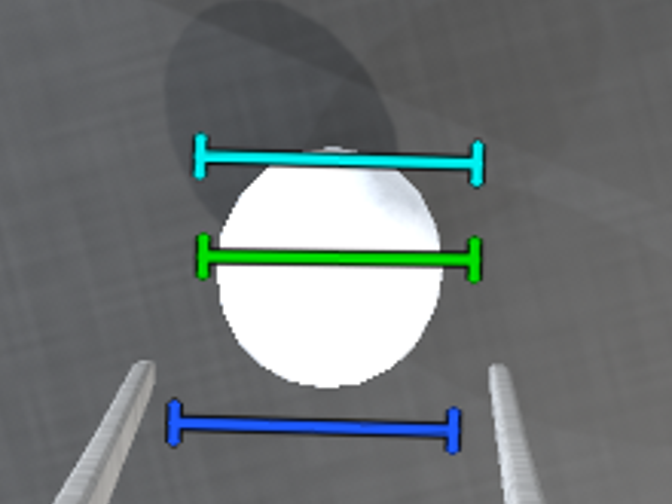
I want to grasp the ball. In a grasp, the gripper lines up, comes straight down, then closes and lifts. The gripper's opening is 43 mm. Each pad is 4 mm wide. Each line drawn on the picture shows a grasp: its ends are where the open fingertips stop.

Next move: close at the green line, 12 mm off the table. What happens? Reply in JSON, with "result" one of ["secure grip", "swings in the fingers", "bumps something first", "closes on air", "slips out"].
{"result": "secure grip"}
